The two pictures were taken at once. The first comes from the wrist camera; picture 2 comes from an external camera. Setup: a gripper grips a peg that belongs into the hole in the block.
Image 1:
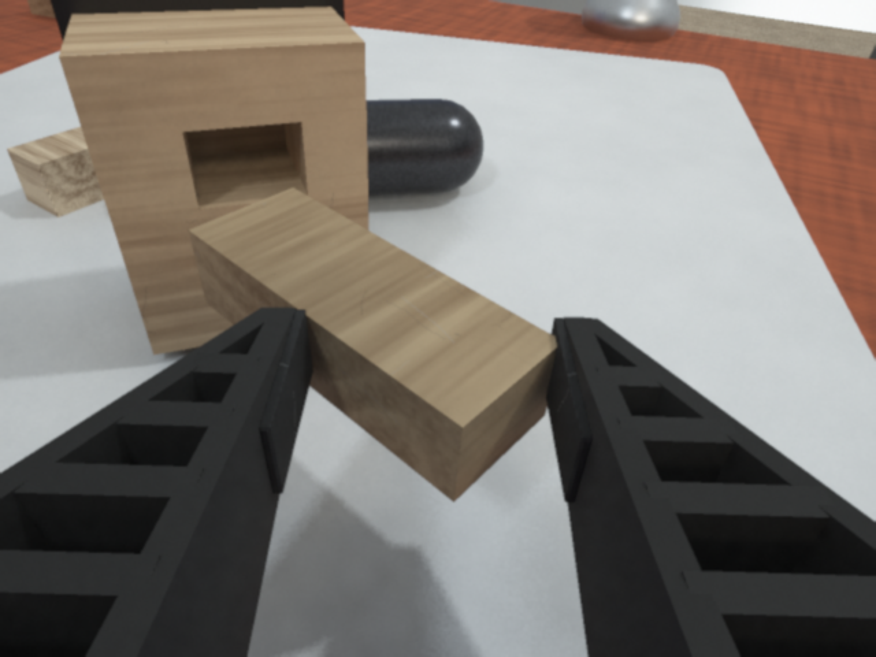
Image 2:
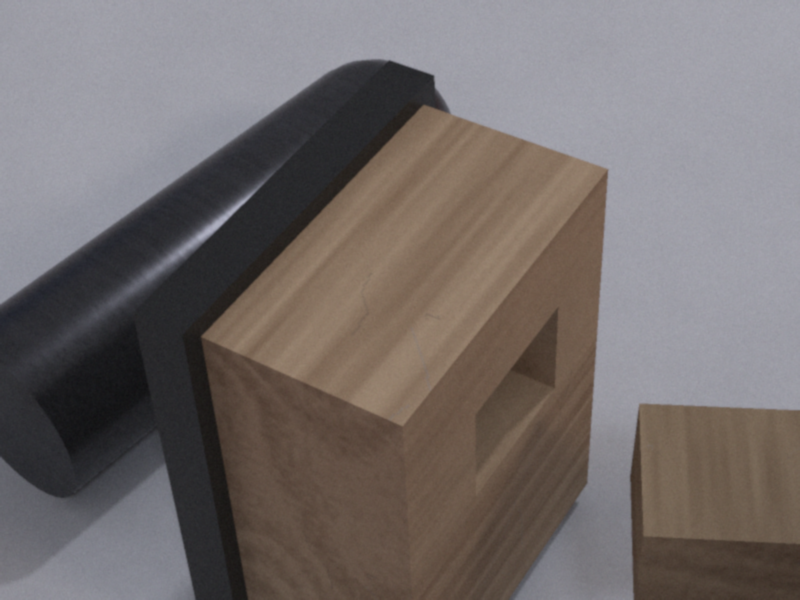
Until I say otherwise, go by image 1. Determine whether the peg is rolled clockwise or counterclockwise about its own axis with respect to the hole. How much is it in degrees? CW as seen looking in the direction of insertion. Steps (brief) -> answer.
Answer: Across its tip, its midline runs from [197, 268] to [297, 223]
Matched to the hole, that would run from [197, 267] to [297, 224]
So it's rolled about 1° counterclockwise
Answer: counterclockwise, 1°
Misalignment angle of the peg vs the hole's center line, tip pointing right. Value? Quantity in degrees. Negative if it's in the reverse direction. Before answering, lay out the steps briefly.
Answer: Tip at [250, 244]
50 mm back along its center line: [466, 391]
If it were straight, that would be at [306, 461]
The difference has a component of 178.8 px right
At about 7.87 px/mm, that's 178.8 / 7.87 = 22.7 mm
Its tail end leans asin(22.7 / 50) = 27° that way, so its tip points left
Answer: -27
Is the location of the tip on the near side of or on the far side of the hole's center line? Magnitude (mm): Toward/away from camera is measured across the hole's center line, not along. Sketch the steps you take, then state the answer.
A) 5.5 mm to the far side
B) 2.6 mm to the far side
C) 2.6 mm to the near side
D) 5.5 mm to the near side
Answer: Image 1: tip at [250, 244], hole at [249, 166]
Image 2: tip at [636, 504], hole at [517, 400]
Let g be the gap along the axis, d the offset away from image 1's camera, and s the offset to the right in image 1
s ≈ -3.7 mm
In image 1 it looks 12.8 mm out along the axis: 0.42 g + 0.91 d + 0.03 s = 12.8
In image 2 it looks 18.7 mm out along the axis: 0.95 g + 0.27 d + 0.17 s = 18.7
Solving: g = 18.8 mm, d = 5.5 mm
Answer: A
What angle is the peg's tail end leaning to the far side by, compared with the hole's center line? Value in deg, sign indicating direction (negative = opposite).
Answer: 4
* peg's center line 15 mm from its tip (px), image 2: [757, 509]
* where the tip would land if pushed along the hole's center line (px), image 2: [505, 446]
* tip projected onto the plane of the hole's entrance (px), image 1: [237, 196]
